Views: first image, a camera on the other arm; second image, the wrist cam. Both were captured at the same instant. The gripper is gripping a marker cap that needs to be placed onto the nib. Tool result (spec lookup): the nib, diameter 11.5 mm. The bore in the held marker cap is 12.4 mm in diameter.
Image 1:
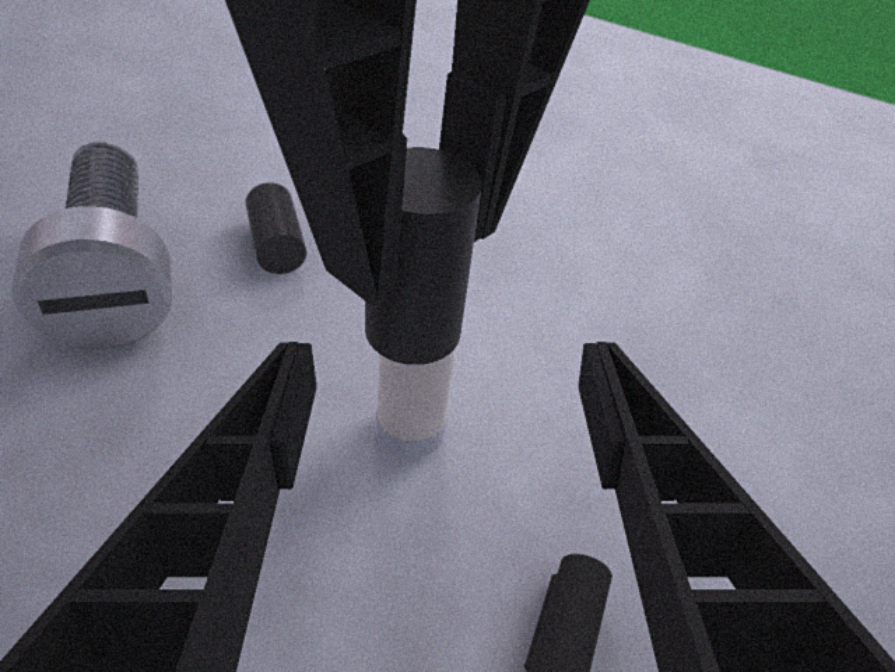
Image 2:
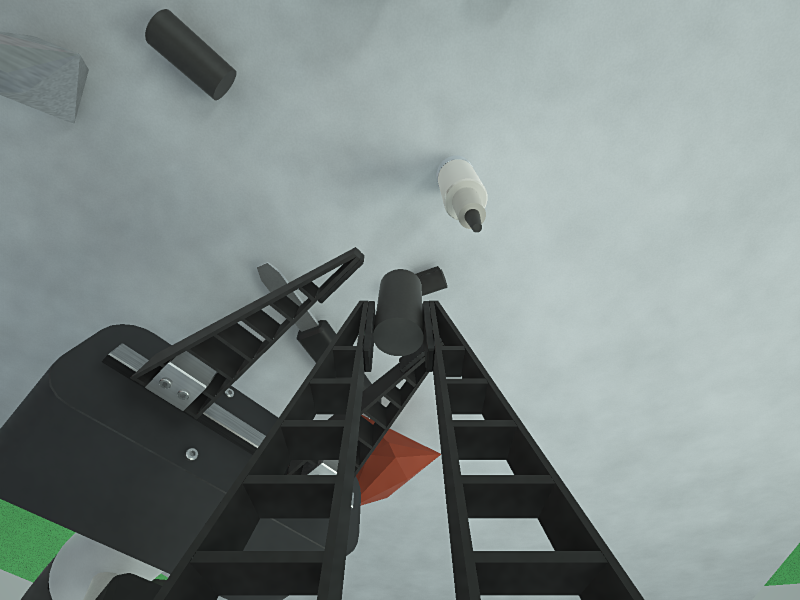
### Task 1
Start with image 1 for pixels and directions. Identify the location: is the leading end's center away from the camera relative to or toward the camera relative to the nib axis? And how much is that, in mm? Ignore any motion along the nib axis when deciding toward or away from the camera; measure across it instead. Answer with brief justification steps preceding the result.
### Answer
Image 1: leading end at [413, 330], nib at [430, 224]
Image 2: leading end at [400, 286], nib at [477, 228]
Let g be the gap along the axis, d the offset away from image 1's camera, and s the offset to the right in image 1
s ≈ -1.3 mm
In image 1 it looks -17.3 mm out along the axis: 0.81 g + 0.59 d = -17.3
In image 2 it looks -33.8 mm across the axis (right is positive): 0.97 d + 0.25 s = -33.8
Solving: g = 3.8 mm, d = -34.5 mm
Answer: toward, 34.5 mm

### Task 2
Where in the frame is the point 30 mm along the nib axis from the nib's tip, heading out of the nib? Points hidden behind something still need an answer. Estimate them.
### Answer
[444, 82]

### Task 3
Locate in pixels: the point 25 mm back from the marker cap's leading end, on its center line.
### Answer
[422, 203]

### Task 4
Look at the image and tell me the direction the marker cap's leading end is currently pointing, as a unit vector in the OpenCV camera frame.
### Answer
[-0.08, 0.69, 0.72]

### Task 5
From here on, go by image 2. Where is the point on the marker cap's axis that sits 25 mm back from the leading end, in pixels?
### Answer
[398, 329]

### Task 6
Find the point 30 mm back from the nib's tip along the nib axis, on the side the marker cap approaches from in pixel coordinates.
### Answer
[495, 271]

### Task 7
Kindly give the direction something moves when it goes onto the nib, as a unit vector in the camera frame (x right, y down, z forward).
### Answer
[0.02, -0.57, 0.82]

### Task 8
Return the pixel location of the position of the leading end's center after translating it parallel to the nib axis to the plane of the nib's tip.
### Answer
[400, 281]

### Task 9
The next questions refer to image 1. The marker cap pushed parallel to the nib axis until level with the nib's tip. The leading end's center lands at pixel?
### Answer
[411, 347]

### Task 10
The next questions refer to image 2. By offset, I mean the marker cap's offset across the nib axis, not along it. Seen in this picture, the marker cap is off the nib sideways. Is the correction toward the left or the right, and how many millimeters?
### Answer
Toward the right, 30.5 mm

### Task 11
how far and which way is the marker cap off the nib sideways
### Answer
30.5 mm left
